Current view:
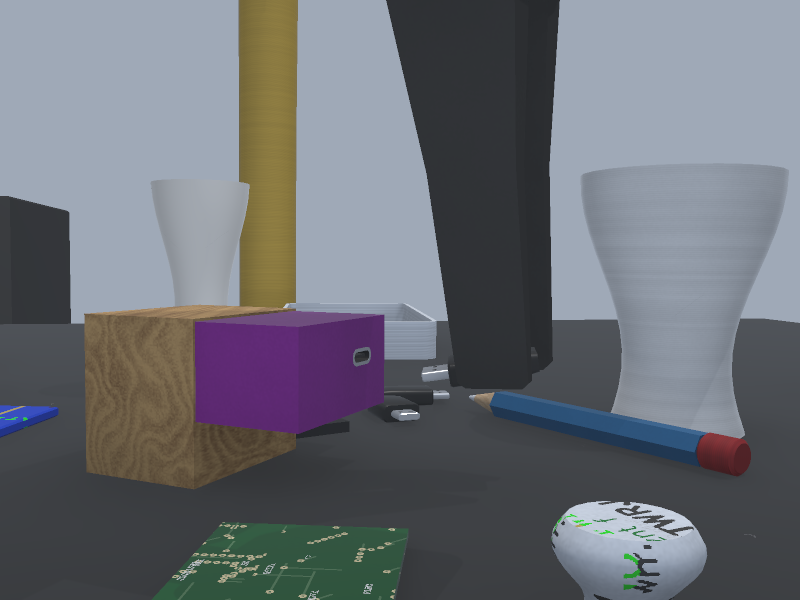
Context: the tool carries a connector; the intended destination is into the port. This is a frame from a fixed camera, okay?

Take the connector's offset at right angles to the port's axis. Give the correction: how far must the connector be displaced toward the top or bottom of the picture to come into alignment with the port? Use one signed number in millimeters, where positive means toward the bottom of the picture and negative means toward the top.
-4 mm
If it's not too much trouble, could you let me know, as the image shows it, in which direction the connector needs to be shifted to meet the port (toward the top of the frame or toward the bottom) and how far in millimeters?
Toward the top of the frame, 4 mm
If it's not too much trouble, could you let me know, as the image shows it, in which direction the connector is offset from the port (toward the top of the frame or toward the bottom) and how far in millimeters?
Toward the bottom of the frame, 4 mm
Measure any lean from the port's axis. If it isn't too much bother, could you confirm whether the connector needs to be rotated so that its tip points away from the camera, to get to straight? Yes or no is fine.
Yes
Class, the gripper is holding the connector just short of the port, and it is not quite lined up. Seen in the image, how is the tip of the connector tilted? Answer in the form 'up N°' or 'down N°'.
down 12°
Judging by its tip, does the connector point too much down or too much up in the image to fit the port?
down
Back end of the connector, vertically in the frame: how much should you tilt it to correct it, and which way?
12°, down
